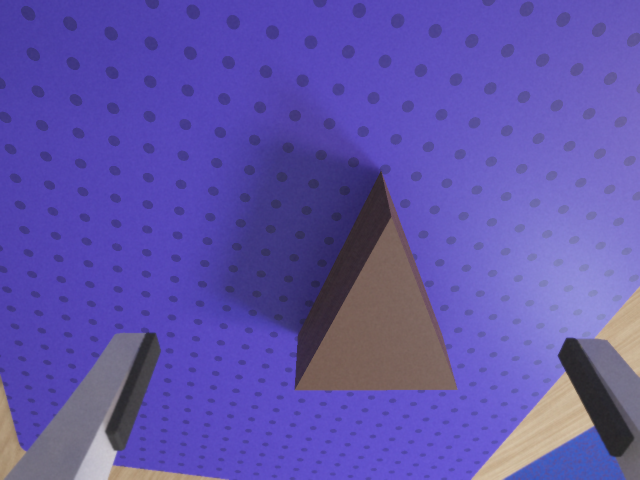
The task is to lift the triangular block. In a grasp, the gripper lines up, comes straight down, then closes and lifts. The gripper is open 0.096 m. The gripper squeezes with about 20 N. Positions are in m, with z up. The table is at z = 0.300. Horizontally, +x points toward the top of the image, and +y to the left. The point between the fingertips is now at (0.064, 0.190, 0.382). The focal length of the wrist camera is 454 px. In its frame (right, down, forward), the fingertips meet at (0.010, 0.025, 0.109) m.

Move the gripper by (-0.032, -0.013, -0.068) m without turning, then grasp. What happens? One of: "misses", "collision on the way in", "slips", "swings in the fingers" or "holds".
holds

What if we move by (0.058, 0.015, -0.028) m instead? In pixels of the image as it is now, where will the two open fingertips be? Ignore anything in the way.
(72, 57) and (519, 63)

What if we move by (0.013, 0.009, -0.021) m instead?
(138, 246) and (507, 251)
